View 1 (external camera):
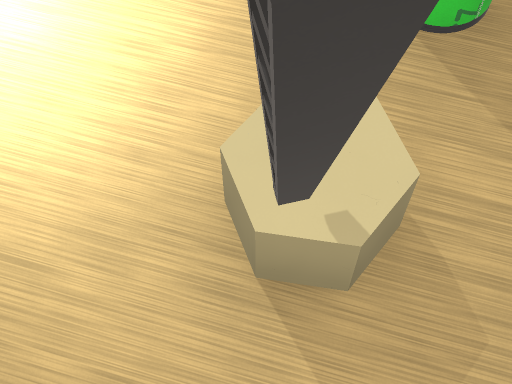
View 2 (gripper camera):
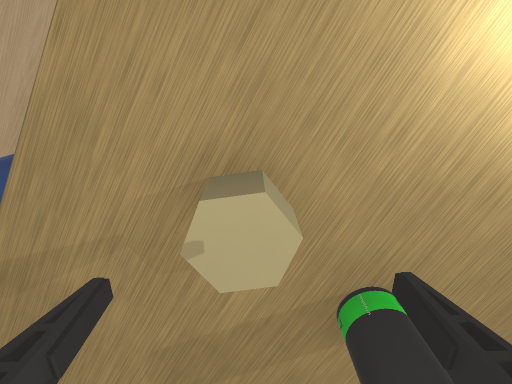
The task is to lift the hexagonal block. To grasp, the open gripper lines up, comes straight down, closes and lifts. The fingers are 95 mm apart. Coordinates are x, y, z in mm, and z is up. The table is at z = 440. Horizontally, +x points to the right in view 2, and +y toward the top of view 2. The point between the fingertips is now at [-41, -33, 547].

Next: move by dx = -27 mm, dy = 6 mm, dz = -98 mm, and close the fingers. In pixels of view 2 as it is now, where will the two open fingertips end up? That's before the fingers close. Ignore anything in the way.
[137, 180] and [282, 178]

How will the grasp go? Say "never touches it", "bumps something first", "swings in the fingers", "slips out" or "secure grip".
slips out
